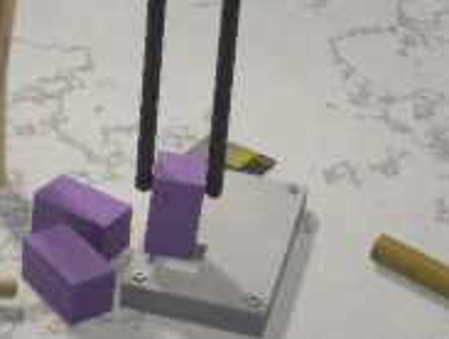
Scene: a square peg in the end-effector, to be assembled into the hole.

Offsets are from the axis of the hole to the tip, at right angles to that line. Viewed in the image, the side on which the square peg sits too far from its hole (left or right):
Left
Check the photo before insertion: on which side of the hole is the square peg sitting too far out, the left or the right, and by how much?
The left, 3.5 mm
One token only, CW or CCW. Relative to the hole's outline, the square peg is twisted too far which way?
CCW
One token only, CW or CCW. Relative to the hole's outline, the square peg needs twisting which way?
CW
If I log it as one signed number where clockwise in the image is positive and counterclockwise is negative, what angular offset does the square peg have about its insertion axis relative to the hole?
-10°
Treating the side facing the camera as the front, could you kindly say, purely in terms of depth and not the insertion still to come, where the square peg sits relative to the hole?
In front of it
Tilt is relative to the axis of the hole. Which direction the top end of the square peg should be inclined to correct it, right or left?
It should be inclined to the left.
